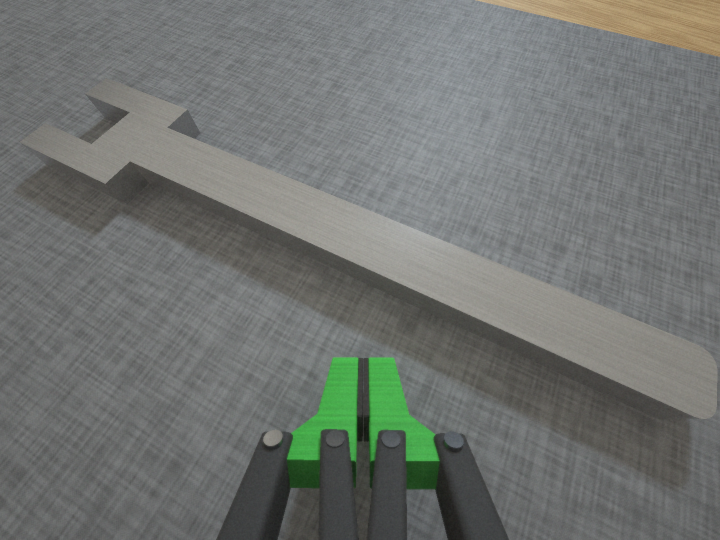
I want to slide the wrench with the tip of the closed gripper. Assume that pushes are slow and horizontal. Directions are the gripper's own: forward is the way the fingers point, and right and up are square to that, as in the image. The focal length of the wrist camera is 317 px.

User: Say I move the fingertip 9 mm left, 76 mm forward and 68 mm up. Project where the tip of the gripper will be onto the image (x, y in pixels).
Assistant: [346, 155]

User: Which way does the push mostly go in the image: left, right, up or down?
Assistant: up

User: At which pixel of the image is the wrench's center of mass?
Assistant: [290, 213]

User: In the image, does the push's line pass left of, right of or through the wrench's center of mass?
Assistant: Right of it

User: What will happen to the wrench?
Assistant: It slides, and turns counterclockwise by about 25° (seen from above).
